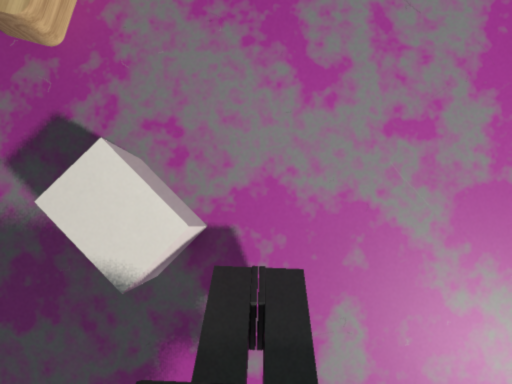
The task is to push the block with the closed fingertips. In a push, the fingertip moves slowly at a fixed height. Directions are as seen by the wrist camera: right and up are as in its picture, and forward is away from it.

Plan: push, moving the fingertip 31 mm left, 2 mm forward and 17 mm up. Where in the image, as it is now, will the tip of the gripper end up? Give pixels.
(165, 235)

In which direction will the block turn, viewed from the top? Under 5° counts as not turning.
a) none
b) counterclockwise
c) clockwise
a

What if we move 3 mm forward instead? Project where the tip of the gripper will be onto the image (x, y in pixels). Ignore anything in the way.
(258, 286)
